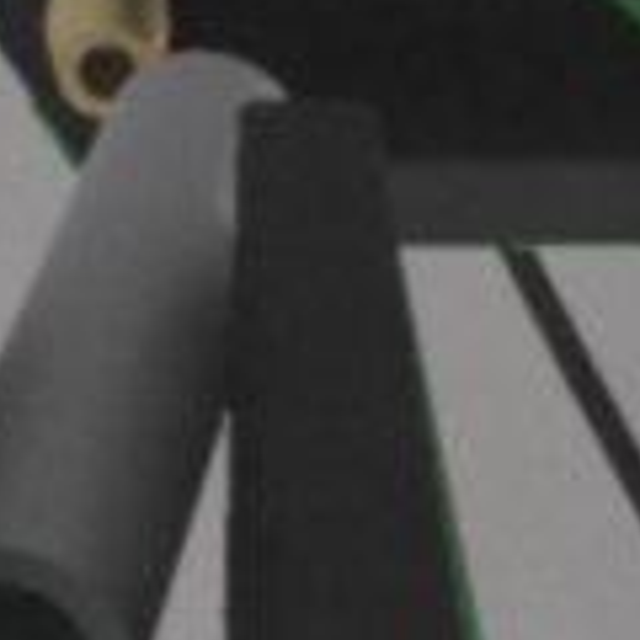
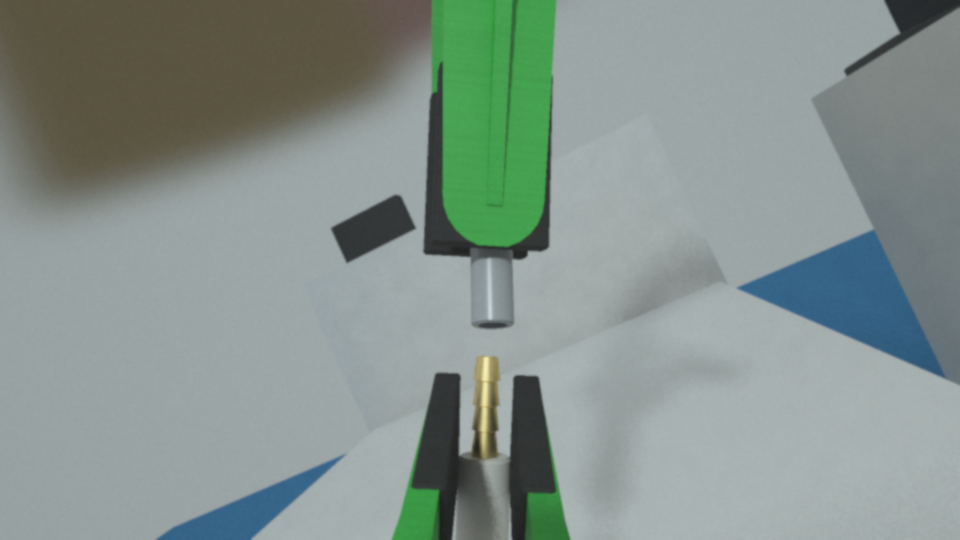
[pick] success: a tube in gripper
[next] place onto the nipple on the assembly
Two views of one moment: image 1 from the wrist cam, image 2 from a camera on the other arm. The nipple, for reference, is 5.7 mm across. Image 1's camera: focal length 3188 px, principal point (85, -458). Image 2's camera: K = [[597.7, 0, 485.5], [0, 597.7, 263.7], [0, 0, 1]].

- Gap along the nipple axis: 6.5 mm
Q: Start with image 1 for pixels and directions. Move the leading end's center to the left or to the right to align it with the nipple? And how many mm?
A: 4.4 mm left
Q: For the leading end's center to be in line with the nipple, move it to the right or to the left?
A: Left
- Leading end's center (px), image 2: (492, 325)
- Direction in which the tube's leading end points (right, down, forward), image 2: [0.02, 0.95, -0.30]
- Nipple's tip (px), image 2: (487, 356)
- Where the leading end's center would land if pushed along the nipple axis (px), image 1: (203, 74)
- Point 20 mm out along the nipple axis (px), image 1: (106, 298)
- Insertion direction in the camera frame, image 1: [0.01, -0.29, 0.96]
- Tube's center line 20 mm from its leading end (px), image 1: (112, 386)
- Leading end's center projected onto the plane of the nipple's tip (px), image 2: (491, 358)
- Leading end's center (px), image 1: (207, 141)
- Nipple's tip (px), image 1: (106, 72)
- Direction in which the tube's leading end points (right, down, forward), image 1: [0.21, -0.28, 0.93]
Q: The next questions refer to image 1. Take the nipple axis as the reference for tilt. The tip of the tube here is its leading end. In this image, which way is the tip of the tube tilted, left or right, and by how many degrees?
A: Right, 12 degrees
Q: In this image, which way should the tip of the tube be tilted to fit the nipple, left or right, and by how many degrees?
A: Left, 12 degrees
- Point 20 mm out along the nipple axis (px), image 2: (490, 261)
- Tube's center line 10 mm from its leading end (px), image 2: (491, 278)
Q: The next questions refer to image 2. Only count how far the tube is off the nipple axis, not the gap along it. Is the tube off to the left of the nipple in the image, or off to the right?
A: It's off to the right.
